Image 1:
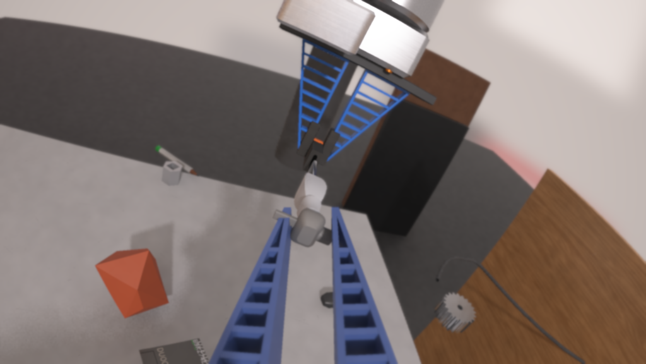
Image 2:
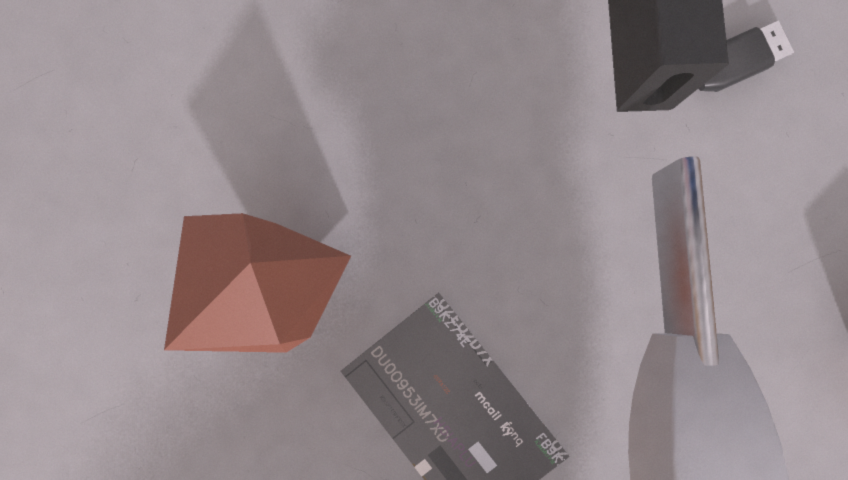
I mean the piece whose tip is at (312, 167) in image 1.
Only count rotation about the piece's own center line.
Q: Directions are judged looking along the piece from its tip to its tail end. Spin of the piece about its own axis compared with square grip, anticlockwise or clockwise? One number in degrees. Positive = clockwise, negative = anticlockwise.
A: -26
